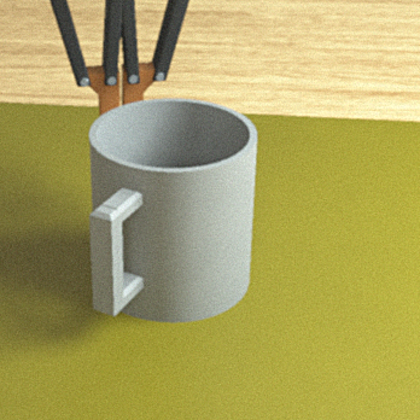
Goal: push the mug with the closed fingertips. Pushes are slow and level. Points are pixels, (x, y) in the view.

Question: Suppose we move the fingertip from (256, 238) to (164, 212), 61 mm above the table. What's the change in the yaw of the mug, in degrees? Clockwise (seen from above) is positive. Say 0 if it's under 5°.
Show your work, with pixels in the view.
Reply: In the view, it goes mostly left.
The center of mass is at (167, 224). Projected to the push's height, it's at (167, 183).
The push's line passes below the center of mass.
Pushing left, below the center of mass, turns it clockwise.
Answer: 16
